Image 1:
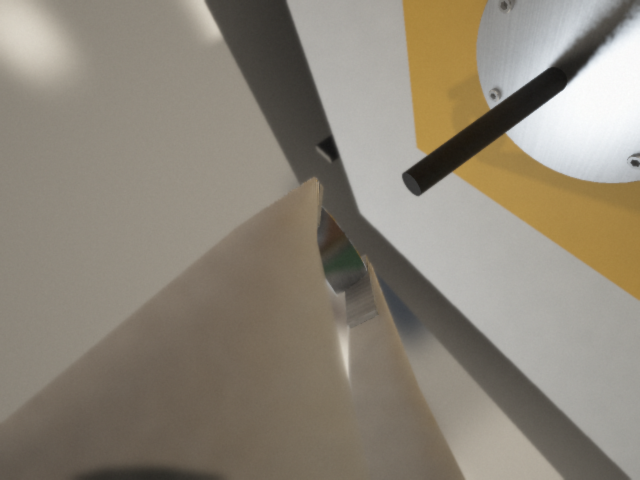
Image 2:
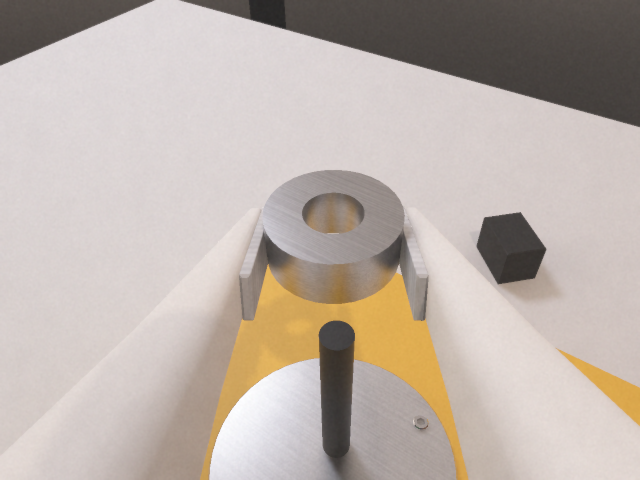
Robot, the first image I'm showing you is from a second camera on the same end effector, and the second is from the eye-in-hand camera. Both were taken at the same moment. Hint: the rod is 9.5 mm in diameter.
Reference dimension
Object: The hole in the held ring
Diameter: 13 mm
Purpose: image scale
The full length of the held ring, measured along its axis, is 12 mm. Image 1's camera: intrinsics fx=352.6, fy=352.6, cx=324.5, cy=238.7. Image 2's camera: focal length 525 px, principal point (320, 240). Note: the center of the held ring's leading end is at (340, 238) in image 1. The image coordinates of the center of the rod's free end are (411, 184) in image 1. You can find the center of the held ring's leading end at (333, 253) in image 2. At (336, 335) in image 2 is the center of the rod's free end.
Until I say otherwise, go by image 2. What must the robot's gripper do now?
It's lined up and straight, so slide it straight on.
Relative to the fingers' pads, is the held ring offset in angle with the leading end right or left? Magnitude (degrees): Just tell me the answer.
0°
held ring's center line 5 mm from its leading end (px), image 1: (327, 246)
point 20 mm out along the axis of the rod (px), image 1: (363, 219)
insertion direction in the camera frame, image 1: [0.81, -0.58, 0.10]
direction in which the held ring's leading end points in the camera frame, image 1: [0.81, -0.58, 0.10]
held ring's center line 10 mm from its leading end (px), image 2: (333, 220)
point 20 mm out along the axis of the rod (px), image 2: (337, 284)
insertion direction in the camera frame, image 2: [0.02, 0.71, 0.70]
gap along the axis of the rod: 29.7 mm
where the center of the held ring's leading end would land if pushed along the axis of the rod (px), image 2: (333, 332)
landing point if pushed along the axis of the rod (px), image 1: (410, 186)
